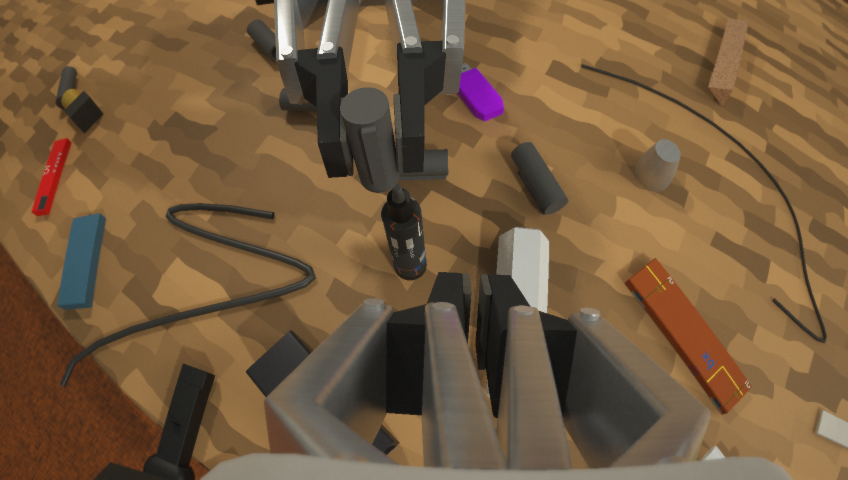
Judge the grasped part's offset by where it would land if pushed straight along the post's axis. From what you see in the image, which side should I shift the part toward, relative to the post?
The right
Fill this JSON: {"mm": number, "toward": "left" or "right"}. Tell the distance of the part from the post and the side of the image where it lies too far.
{"mm": 5.5, "toward": "left"}
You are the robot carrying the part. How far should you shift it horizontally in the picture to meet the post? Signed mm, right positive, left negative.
+5.5 mm
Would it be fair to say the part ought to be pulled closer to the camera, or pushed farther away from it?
pulled
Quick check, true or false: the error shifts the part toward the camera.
False
